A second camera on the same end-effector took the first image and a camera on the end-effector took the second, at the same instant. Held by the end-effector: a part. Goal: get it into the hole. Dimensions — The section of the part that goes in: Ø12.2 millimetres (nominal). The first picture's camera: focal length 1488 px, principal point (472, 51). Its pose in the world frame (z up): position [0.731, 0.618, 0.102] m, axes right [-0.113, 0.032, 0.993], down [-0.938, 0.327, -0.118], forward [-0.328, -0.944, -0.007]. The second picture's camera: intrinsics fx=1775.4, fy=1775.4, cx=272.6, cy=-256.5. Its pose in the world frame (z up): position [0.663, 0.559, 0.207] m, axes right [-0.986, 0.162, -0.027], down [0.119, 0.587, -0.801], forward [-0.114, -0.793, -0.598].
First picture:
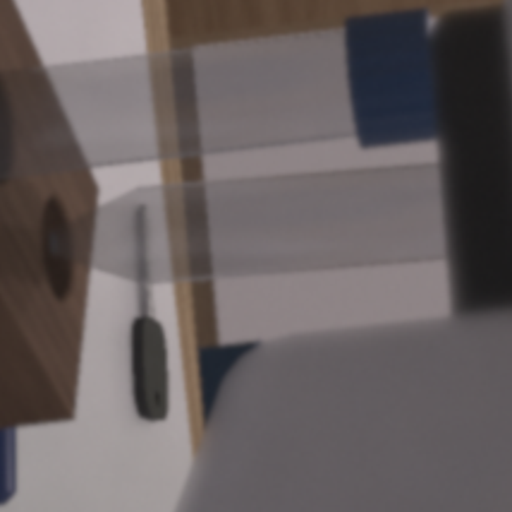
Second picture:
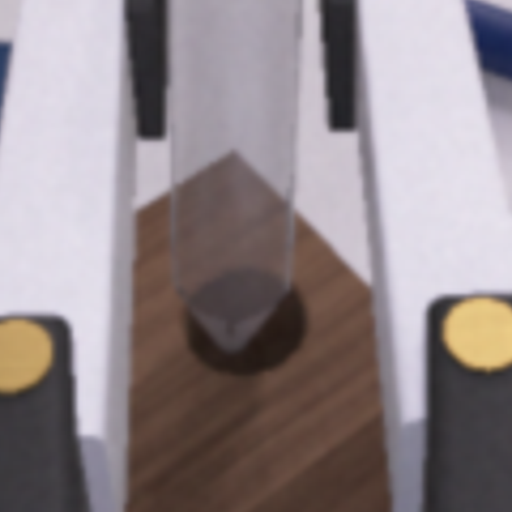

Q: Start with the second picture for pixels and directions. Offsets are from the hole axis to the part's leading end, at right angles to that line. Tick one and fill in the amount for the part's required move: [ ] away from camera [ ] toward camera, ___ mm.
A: Away from camera, 2.5 mm
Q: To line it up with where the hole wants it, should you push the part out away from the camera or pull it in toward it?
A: Push out
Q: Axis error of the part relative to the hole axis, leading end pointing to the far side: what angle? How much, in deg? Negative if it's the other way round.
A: -2
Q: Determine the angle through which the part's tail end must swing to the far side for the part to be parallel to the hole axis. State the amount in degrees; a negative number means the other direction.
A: -2
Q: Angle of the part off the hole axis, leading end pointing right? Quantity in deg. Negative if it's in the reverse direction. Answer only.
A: -3
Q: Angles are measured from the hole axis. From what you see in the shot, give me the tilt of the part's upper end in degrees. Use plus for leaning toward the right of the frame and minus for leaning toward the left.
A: 3°
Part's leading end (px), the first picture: (53, 242)
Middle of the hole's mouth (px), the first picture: (58, 247)
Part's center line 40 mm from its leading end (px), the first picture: (371, 216)
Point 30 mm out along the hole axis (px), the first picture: (292, 219)
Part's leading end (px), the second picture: (231, 339)
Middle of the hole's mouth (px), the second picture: (245, 319)
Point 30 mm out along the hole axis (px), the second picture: (233, 129)
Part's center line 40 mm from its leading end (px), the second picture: (234, 63)
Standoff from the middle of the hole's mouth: 0.2 mm
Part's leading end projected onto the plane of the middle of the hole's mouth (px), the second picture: (231, 340)
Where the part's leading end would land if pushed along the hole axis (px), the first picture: (51, 243)
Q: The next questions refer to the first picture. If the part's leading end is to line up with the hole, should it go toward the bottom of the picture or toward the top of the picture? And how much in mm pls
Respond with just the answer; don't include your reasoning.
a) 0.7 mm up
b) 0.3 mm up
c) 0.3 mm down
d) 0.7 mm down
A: d
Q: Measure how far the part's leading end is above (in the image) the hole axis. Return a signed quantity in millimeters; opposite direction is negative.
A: 0.7
